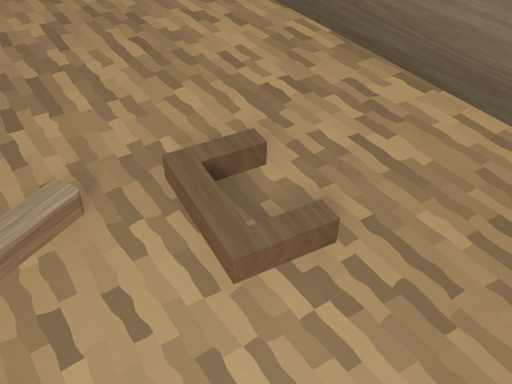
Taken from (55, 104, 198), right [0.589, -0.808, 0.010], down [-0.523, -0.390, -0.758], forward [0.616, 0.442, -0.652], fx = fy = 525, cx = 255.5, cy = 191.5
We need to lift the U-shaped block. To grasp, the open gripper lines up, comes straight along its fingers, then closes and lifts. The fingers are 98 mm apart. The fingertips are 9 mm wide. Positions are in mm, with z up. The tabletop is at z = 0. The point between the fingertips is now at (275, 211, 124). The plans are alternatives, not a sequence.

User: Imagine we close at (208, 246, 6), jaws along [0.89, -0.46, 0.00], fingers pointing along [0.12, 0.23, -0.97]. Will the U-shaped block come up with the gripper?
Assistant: Yes.

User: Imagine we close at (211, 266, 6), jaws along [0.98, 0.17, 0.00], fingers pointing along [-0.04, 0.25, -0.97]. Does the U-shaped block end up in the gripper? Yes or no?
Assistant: No

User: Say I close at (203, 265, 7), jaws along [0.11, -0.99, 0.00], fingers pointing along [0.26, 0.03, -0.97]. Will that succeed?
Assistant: No

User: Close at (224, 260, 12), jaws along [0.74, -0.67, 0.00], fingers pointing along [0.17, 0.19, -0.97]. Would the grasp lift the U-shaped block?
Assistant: Yes
